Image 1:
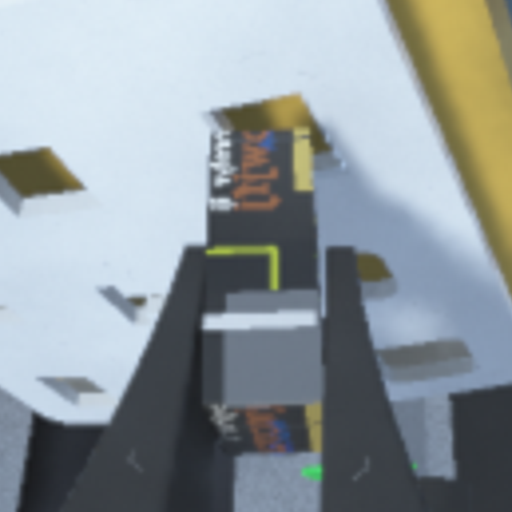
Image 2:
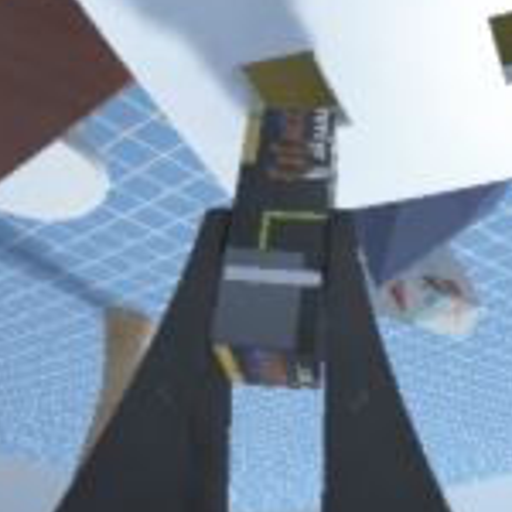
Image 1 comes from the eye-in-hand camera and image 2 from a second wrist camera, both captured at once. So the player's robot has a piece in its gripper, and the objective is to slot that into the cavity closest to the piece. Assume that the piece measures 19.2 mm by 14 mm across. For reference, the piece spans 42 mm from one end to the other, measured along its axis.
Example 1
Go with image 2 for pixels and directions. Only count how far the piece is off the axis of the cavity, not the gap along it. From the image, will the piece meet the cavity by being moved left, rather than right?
Yes
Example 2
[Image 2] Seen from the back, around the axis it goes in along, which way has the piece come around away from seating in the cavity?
Clockwise
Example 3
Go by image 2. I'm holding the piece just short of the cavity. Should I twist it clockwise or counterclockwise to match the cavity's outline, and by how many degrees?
Counterclockwise, 17 degrees.
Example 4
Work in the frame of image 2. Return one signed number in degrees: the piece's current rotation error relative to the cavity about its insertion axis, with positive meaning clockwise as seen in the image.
17
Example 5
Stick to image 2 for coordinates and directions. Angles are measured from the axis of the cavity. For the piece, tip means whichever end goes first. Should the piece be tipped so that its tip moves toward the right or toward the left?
Its tip should move toward the left.
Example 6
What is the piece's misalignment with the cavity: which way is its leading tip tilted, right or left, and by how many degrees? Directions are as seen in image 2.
Right, 3 degrees
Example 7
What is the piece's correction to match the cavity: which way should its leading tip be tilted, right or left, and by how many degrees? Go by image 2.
Left, 3 degrees
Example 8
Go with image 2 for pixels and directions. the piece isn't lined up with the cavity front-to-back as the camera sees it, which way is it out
back, away from the camera
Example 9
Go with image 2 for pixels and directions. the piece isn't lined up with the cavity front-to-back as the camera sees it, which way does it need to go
forward, toward the camera
